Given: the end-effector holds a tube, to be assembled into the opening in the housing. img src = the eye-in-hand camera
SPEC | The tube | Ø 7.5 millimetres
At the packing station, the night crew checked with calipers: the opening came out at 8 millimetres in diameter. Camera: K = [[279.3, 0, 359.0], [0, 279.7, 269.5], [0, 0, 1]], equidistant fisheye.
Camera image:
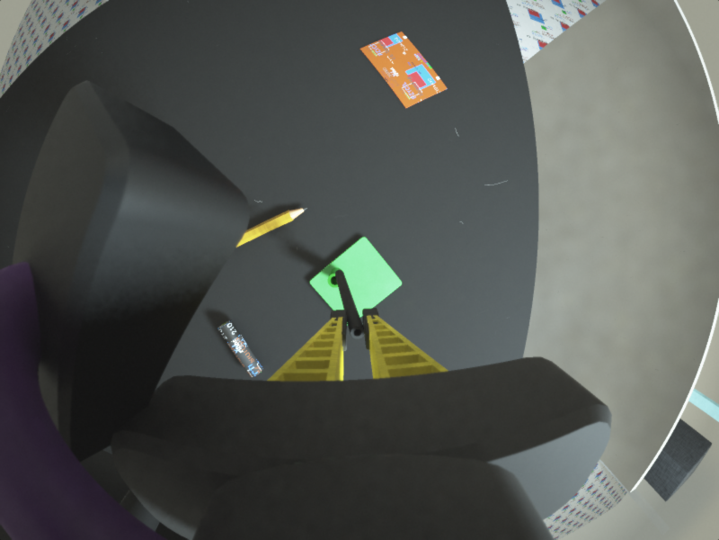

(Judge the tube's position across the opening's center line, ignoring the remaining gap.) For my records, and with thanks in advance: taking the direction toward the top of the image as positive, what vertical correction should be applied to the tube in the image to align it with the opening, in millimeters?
-7.8 mm

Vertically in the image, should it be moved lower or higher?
Lower

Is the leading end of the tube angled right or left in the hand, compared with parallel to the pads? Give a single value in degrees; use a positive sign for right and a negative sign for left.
-6.7

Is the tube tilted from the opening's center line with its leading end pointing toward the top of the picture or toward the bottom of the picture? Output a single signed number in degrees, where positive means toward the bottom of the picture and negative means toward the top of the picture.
-5.6

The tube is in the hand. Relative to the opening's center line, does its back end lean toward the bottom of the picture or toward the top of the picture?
down

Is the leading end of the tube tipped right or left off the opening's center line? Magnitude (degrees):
7.5° left

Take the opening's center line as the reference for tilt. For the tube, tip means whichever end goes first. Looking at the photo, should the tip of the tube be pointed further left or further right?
It should be pointed further right.

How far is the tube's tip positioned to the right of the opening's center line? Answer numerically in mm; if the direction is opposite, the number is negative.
4.6
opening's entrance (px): [334, 280]
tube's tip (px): [339, 273]
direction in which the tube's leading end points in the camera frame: [-0.16, -0.28, 0.95]
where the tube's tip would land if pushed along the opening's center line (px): [340, 271]
